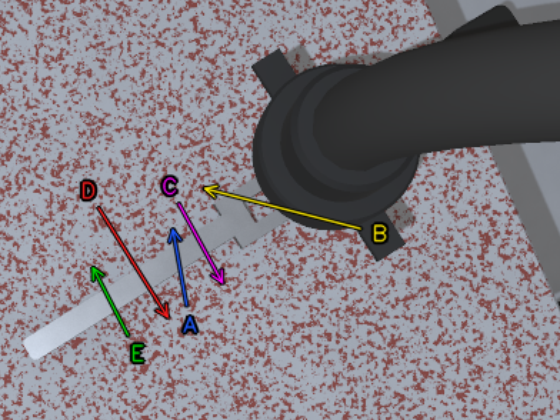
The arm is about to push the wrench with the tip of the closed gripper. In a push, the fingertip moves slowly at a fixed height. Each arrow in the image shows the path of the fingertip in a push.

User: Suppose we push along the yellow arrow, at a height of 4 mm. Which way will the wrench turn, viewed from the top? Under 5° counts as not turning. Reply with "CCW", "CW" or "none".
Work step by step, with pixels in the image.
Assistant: The push goes from (360, 228) to (205, 188).
In the image, it goes mostly left.
The center of mass is at (163, 266).
The push's line passes above the center of mass.
Pushing left, above the center of mass, turns it counterclockwise.
Answer: CCW
